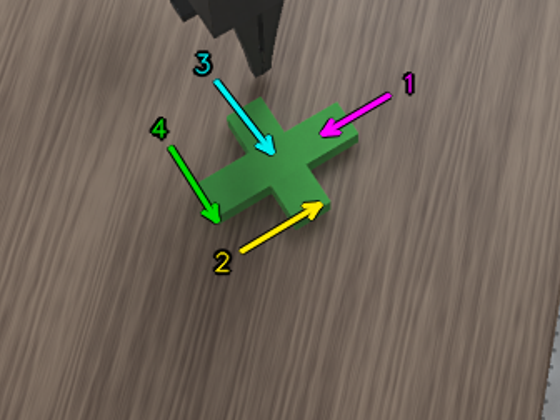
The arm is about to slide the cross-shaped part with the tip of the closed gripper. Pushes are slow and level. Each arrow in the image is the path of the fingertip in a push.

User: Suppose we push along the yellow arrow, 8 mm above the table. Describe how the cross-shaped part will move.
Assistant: It slides, and turns counterclockwise by about 25° (seen from above).
